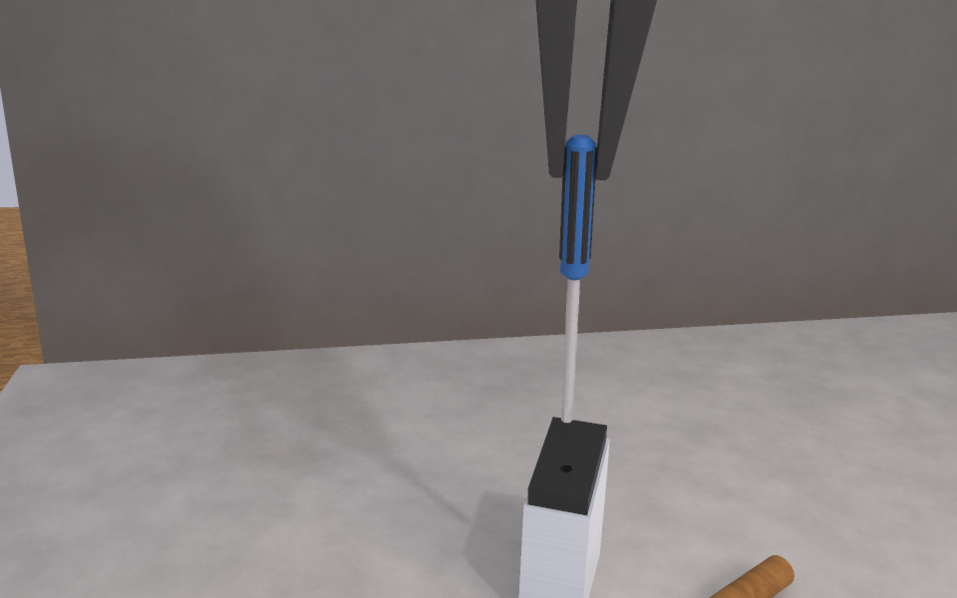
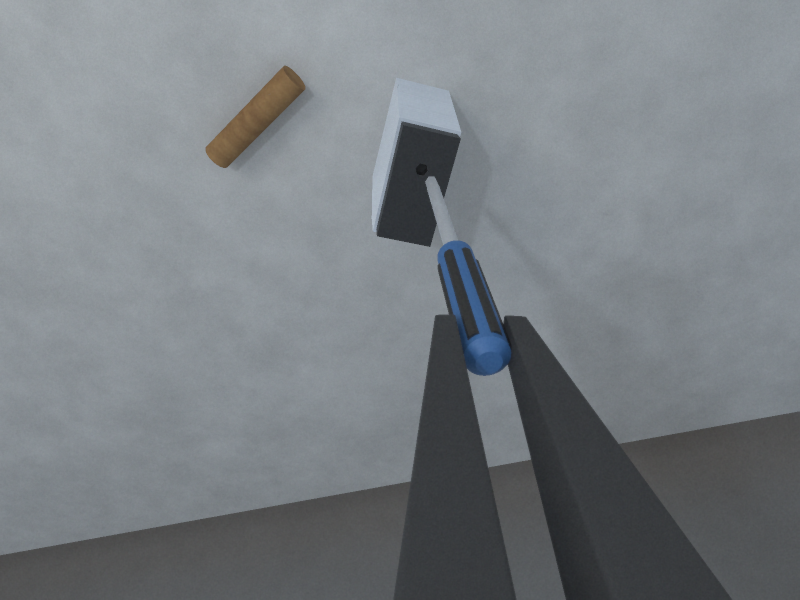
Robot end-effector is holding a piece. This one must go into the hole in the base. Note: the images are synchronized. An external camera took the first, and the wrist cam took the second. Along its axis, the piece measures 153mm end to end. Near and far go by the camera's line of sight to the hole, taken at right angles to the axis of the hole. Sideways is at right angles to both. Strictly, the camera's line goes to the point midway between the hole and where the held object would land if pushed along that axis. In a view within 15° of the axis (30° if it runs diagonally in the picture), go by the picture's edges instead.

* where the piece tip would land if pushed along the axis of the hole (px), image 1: (564, 472)
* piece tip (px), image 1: (566, 420)
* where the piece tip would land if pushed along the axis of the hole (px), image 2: (423, 163)
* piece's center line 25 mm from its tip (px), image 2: (436, 198)
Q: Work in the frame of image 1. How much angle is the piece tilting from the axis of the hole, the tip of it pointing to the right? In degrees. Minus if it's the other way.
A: -1
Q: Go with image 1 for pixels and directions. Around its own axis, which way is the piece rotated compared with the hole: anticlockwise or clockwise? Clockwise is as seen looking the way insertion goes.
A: anticlockwise
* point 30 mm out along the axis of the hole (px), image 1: (567, 425)
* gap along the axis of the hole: 35.9 mm
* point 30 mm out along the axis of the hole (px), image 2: (427, 185)
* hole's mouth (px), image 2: (421, 169)
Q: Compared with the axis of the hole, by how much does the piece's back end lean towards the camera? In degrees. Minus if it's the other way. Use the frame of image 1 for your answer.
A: -3
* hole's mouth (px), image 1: (566, 468)
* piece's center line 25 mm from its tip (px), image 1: (568, 380)
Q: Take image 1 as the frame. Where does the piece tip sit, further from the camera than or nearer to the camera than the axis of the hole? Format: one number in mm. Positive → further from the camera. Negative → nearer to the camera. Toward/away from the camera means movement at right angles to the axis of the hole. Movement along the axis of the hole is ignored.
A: -3.6
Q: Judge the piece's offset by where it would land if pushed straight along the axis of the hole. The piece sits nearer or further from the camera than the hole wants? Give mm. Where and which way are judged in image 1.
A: Nearer, 3.6 mm.
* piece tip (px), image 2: (431, 181)
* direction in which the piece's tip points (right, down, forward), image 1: [0.01, 0.89, 0.45]
